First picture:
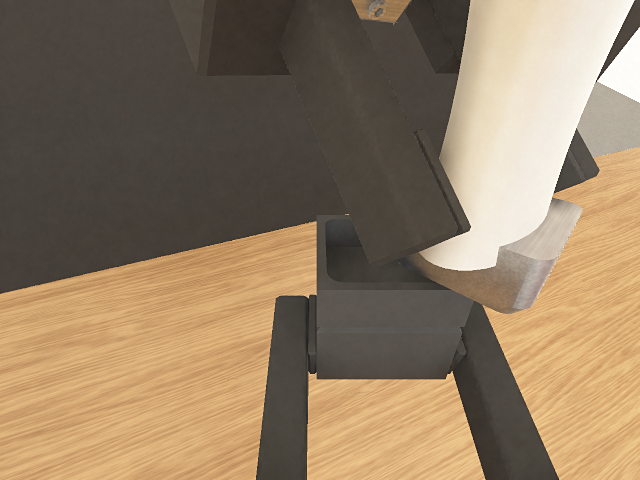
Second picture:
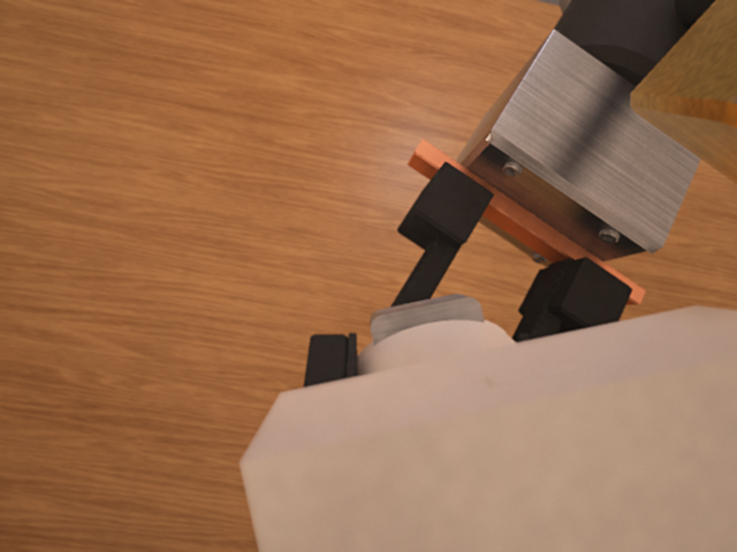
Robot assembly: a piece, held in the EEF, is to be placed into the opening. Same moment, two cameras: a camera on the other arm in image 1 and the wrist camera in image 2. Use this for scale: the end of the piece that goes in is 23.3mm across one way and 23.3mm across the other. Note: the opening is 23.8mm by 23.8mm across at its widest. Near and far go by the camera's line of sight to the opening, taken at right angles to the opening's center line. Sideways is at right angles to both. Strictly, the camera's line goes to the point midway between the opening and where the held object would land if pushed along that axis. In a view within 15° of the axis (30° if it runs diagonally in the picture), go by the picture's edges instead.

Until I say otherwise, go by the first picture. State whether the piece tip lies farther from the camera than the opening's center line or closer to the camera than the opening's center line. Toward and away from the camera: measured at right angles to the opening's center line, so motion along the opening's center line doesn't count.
closer
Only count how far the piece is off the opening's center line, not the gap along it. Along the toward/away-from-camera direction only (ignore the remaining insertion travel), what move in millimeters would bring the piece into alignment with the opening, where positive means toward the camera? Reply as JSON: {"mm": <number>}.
{"mm": -1.6}
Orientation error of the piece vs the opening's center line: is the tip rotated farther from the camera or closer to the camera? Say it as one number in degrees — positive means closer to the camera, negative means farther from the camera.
0
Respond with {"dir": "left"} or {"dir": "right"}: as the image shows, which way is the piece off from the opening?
{"dir": "right"}
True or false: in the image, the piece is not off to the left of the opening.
True
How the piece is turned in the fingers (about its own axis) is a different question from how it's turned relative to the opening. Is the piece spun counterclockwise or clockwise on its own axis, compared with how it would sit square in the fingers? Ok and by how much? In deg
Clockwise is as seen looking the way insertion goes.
counterclockwise, 12°
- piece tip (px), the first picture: [469, 260]
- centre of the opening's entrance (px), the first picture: [382, 245]
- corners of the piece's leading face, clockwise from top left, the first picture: [391, 260], [441, 222], [547, 260], [512, 319]
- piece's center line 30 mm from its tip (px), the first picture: [527, 78]
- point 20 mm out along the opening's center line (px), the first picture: [395, 150]
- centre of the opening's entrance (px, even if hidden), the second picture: [454, 404]
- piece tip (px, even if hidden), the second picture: [424, 348]
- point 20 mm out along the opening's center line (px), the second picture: [483, 447]
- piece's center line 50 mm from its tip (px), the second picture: [522, 473]
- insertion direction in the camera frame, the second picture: [-0.02, -0.03, 1.00]
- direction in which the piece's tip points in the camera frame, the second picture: [-0.02, -0.03, 1.00]
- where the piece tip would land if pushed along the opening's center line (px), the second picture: [423, 346]
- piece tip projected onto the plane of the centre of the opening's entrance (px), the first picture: [466, 268]
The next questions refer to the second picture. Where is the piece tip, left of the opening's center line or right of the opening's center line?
left
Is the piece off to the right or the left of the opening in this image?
The left
